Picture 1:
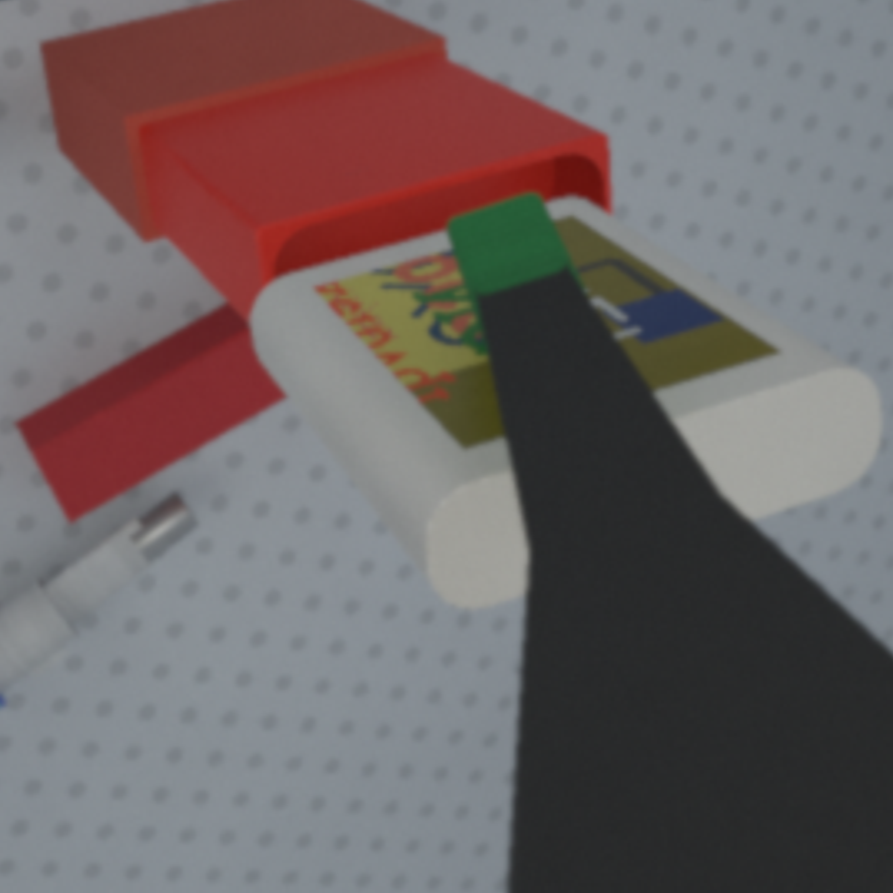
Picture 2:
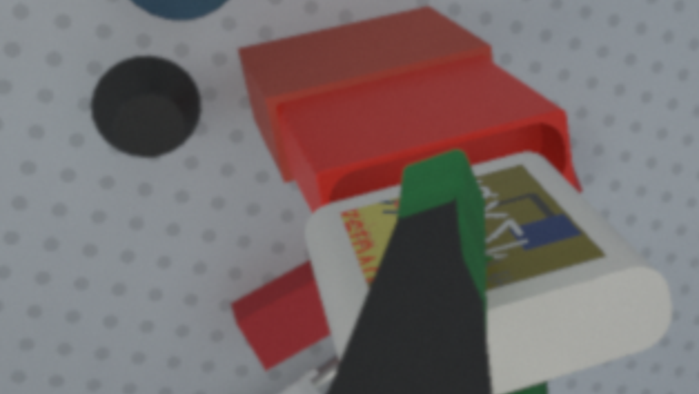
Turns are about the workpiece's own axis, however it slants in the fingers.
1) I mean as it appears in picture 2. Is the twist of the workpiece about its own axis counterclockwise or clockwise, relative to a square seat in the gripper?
clockwise
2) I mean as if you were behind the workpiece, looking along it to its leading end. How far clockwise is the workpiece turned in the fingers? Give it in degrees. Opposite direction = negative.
12
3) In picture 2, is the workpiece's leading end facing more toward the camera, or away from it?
away
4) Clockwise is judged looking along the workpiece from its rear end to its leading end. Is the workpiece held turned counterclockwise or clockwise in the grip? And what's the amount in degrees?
12° clockwise
